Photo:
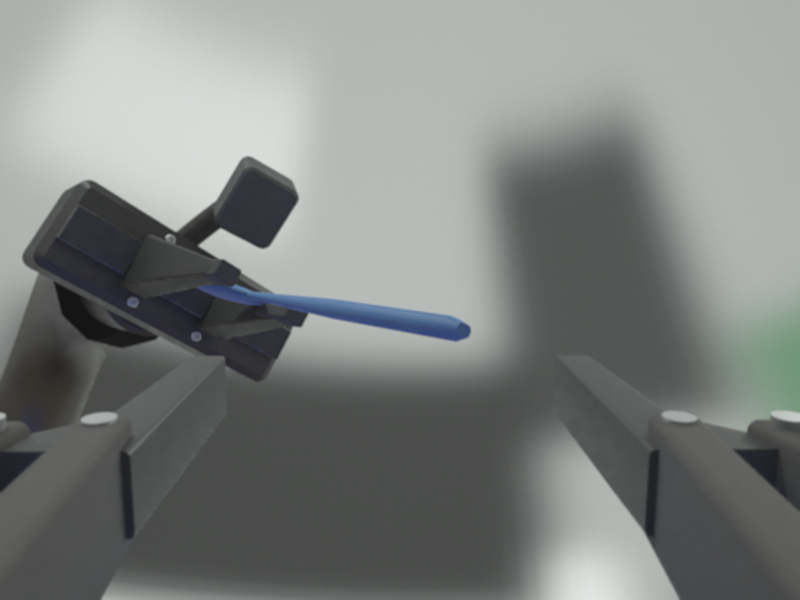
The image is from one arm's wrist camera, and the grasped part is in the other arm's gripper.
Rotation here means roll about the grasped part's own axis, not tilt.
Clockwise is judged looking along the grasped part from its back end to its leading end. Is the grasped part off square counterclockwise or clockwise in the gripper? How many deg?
clockwise, 10 degrees

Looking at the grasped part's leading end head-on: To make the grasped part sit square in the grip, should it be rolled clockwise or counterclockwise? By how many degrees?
clockwise, 10 degrees

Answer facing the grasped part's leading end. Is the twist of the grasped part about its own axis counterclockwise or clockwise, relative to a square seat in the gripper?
counterclockwise
